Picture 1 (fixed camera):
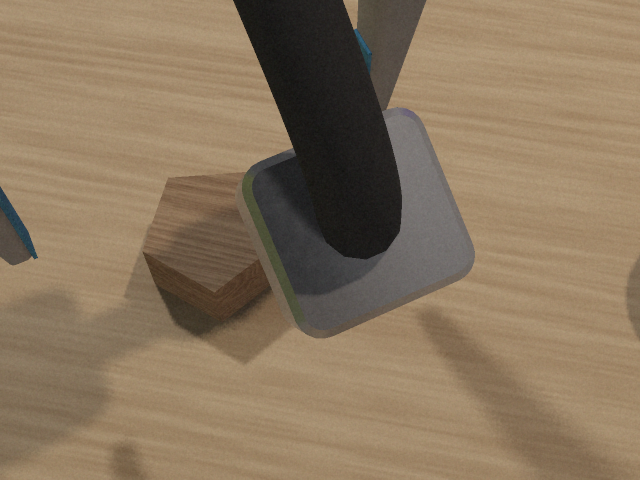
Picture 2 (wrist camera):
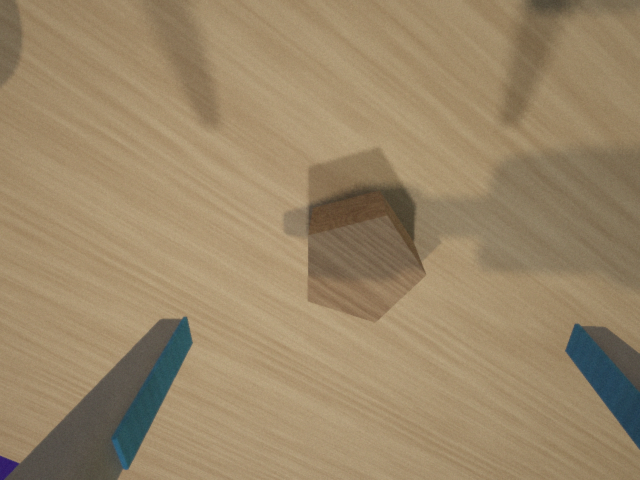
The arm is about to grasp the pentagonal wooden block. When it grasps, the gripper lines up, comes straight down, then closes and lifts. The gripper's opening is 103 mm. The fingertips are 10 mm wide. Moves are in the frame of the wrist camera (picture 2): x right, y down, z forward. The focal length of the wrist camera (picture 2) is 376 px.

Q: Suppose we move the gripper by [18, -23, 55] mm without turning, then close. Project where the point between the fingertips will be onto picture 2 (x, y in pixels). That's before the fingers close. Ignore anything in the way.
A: [398, 246]

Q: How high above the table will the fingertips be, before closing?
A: 9 mm

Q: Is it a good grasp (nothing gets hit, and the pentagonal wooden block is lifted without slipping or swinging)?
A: Yes
